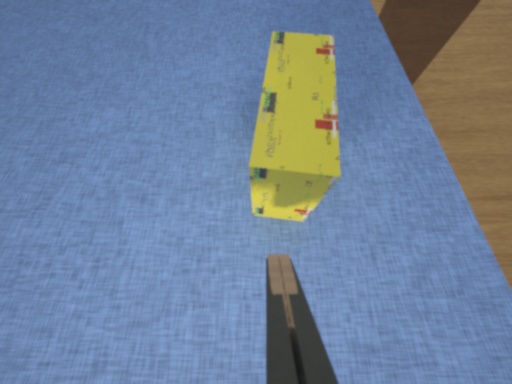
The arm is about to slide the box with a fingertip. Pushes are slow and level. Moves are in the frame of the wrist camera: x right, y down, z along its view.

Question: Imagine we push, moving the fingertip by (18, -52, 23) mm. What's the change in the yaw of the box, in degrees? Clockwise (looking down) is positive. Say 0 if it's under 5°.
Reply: 0

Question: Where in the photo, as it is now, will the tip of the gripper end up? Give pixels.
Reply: (302, 168)
